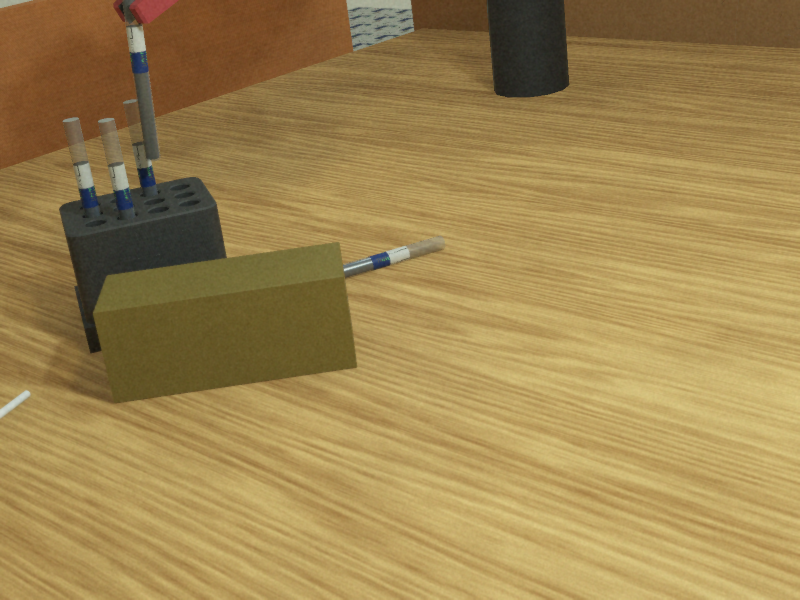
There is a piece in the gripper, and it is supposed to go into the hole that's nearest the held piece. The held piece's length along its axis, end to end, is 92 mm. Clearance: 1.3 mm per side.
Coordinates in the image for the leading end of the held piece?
(153, 159)
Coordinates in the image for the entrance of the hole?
(154, 201)
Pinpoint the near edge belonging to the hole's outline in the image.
(154, 203)
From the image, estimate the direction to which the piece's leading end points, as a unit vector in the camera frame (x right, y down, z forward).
[0.06, 0.92, 0.38]
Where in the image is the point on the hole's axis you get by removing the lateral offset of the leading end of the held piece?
(145, 160)
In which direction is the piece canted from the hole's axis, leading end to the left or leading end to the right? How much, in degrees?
Left, 4°
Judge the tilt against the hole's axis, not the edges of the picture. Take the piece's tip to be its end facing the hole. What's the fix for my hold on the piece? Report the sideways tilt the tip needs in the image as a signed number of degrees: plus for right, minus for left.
4°
